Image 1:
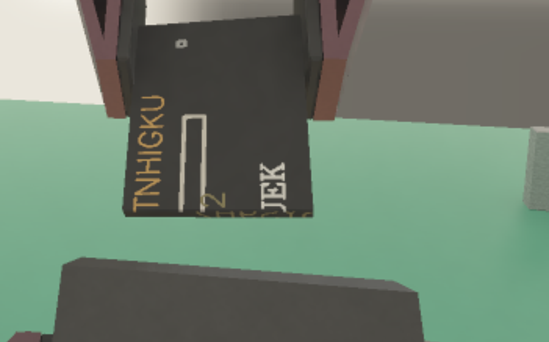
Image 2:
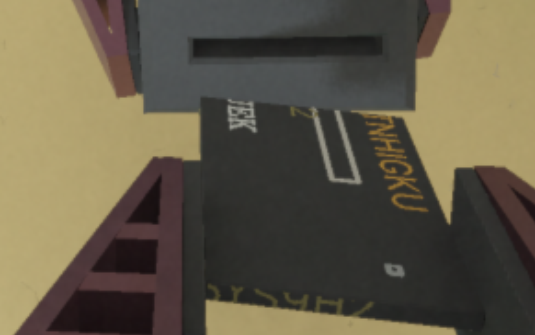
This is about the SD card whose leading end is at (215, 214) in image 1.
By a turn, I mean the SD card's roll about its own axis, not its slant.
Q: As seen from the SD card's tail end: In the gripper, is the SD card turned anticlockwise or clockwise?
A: clockwise
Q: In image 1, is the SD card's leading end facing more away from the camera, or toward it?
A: toward
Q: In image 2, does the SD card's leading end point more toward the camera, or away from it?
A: away
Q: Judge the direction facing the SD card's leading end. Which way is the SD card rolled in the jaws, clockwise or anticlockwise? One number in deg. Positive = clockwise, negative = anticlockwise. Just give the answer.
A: -5.1
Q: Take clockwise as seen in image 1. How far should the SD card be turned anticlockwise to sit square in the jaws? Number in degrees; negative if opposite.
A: -5.1
